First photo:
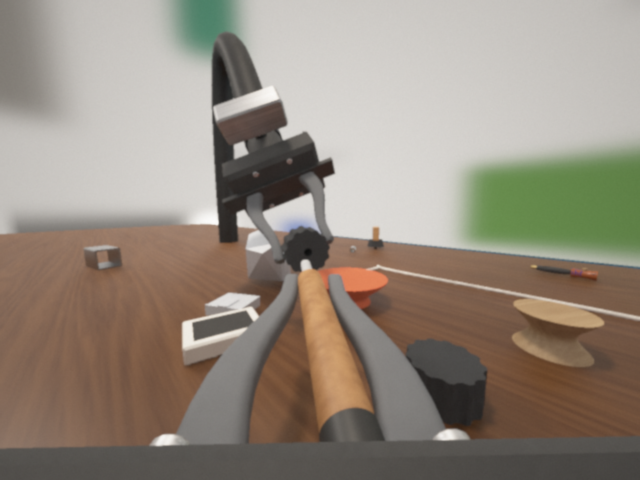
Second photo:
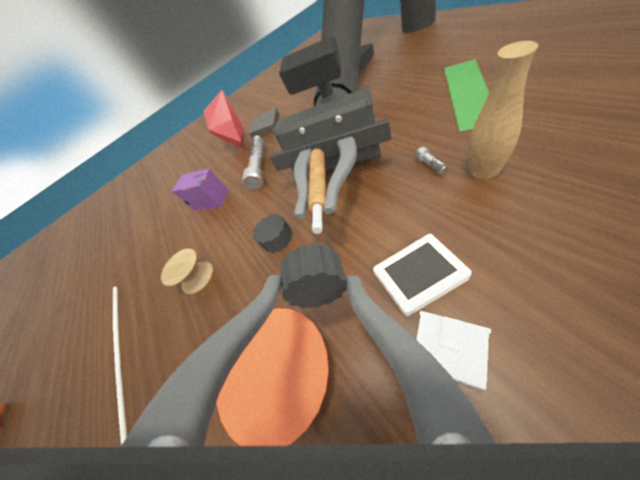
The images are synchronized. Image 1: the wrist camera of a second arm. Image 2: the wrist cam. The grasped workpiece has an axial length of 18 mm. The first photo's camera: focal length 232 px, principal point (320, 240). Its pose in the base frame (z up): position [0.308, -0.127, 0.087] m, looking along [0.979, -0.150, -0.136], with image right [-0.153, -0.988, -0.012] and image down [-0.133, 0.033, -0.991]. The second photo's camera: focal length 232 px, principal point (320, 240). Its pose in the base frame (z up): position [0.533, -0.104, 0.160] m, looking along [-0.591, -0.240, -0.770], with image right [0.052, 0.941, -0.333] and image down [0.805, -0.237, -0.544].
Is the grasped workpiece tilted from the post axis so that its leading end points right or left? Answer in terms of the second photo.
Left
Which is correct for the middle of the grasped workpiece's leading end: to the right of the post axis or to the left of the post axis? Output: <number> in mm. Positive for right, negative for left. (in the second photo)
-4
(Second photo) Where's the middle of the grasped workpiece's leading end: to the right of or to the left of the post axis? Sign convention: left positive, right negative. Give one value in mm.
4
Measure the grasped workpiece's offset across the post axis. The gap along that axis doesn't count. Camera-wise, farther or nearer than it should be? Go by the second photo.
Farther
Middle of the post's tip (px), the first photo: (305, 264)
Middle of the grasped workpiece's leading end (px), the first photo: (308, 252)
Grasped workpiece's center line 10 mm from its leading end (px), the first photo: (304, 249)
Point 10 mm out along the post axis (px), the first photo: (304, 258)
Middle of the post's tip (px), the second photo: (317, 230)
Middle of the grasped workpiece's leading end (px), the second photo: (310, 263)
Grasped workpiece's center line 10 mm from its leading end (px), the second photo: (313, 278)
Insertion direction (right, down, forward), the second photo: [-0.01, -0.73, 0.69]
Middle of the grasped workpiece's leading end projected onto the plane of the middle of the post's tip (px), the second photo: (311, 232)
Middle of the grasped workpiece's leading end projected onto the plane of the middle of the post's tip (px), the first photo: (312, 264)
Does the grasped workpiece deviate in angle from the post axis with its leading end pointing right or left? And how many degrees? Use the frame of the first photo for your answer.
9 degrees right
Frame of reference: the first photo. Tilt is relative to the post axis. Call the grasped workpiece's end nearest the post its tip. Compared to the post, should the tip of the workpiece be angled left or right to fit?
Left.
